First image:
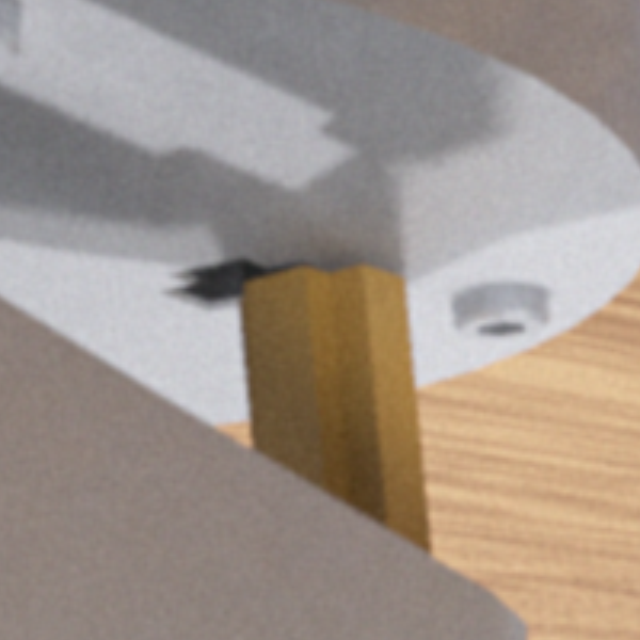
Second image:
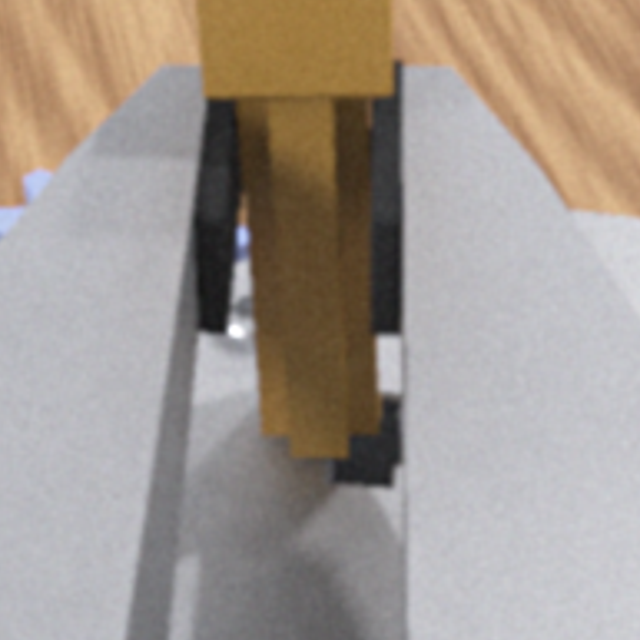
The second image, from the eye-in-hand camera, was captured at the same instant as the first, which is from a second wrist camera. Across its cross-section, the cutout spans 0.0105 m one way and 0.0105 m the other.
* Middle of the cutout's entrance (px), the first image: [253, 287]
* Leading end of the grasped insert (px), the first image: [321, 288]
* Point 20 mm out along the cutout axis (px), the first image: [266, 584]
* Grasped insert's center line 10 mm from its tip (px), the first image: [335, 436]
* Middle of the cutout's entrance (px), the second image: [366, 437]
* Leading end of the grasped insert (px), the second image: [320, 415]
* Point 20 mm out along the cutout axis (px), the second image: [366, 263]
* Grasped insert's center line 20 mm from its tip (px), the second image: [311, 234]
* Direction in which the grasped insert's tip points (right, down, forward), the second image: [0.05, 0.86, 0.51]
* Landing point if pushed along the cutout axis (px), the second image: [320, 418]
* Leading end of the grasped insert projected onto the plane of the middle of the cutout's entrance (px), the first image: [321, 282]
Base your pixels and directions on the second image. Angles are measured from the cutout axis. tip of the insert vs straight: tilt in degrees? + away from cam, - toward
-2°
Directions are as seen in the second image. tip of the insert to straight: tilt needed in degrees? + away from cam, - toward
+2°
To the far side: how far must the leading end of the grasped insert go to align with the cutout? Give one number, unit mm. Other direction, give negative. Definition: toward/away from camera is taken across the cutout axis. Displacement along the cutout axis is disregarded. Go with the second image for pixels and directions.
-2.2
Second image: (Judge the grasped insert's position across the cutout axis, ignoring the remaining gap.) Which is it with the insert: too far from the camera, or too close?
Too far from the camera, 2.2 mm.
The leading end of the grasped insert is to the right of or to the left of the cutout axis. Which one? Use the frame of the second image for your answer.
Left
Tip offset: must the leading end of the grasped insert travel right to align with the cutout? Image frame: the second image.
Yes
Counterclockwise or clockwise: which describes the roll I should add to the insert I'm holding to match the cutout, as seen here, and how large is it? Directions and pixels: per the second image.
Clockwise, 5°.
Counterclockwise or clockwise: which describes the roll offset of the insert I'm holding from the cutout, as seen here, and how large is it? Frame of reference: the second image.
Counterclockwise, 5°.
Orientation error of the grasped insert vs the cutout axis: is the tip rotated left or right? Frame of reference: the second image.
Right
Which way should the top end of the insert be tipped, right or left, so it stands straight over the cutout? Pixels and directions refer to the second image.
It should be tipped right.
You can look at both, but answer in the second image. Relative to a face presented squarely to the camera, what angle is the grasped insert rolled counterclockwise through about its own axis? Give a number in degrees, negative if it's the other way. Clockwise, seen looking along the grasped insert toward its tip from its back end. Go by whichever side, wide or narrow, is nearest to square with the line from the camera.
-4
